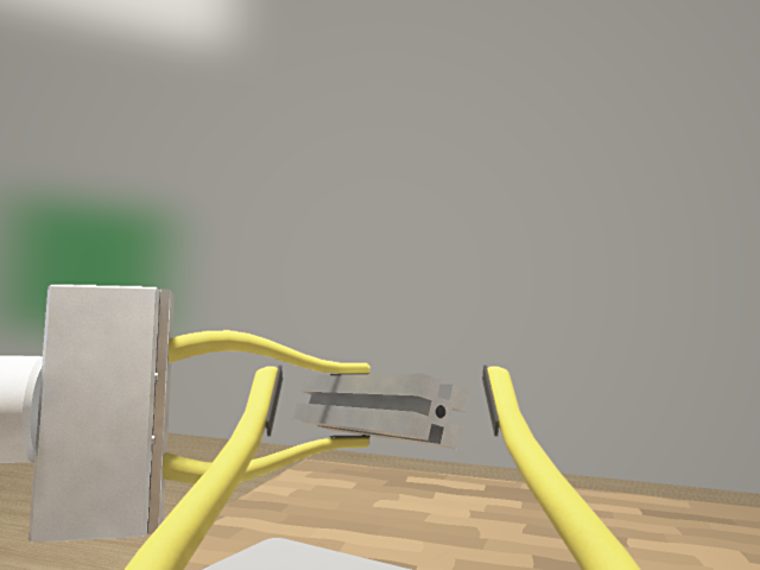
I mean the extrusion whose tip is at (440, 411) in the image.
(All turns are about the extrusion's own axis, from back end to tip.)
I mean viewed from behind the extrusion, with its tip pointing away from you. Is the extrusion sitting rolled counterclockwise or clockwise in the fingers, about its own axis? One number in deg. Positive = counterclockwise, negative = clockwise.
16
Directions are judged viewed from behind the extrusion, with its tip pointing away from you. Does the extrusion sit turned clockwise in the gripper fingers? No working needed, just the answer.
No
